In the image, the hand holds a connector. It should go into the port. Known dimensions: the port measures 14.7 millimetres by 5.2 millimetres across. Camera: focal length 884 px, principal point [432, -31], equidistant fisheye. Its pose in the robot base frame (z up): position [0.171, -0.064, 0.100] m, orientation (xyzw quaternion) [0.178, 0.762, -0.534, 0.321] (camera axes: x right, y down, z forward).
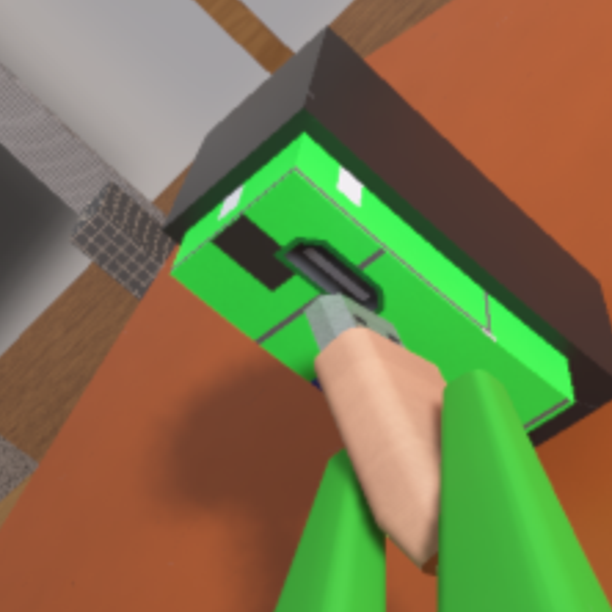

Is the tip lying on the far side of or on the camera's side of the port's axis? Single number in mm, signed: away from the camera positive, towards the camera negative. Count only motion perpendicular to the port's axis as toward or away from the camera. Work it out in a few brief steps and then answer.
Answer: Tip at [354, 319], port at [336, 278]
Gap along the axis ≈ 7.6 mm
Pushed straight in, it lands at [358, 283]
Its miss has a component of 2.5 px away from the camera
Scale that way ≈ 5.78 px/mm
Offset = 2.5 / 5.78 = 0.4 mm
Answer: 0.4
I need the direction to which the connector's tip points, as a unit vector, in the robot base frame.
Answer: [0.32, -0.91, 0.27]
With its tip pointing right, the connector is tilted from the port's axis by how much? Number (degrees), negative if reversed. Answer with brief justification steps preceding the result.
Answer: Tip at [354, 319]
20 mm back along its center line: [407, 431]
If it were straight, that would be at [342, 433]
The difference has a component of 64.5 px right
At about 9.17 px/mm, that's 64.5 / 9.17 = 7.0 mm
Its tail end leans asin(7.0 / 20) = 20° that way, so its tip points left
Answer: -20
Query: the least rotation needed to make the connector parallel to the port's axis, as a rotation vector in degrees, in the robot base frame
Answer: [16, 2, -13]
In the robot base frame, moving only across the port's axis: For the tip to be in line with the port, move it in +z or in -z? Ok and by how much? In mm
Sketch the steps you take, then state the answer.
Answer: Move right ≈ -3.0 mm, along [-0.62, -0.07, -0.78]
Move away from the camera ≈ -0.4 mm, along [0.77, 0.08, -0.63]
z: -3.0 × -0.78 + -0.4 × -0.63 = 2.6 mm
Answer: 2.6 mm +z
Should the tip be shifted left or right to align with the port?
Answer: Left
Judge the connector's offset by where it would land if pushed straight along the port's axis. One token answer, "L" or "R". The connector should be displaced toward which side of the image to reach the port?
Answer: L
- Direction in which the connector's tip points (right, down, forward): [-0.35, -0.32, 0.88]
